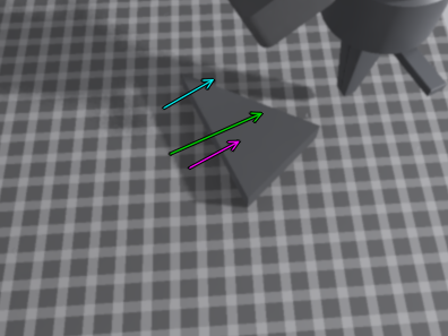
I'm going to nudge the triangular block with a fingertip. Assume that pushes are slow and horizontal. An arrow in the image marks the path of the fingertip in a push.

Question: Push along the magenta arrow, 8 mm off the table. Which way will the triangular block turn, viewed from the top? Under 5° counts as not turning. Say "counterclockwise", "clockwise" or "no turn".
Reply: no turn
